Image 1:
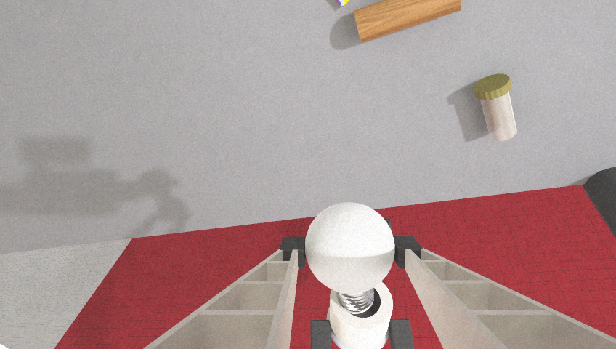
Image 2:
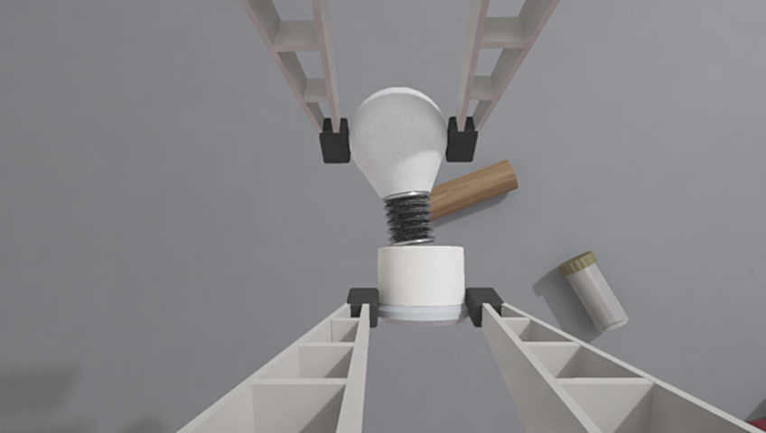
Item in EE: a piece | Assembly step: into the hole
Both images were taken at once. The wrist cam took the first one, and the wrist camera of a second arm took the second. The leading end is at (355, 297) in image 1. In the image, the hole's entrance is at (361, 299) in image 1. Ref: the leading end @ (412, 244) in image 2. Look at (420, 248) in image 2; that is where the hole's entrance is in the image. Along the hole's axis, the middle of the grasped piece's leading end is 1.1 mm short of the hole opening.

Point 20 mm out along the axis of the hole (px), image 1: (364, 274)
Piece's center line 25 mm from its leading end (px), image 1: (351, 265)
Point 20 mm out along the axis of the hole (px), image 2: (419, 190)
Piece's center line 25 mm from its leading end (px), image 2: (402, 173)
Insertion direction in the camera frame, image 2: [0.00, 0.99, -0.11]
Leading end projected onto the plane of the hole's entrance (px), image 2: (412, 248)
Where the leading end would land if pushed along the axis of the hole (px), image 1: (355, 298)
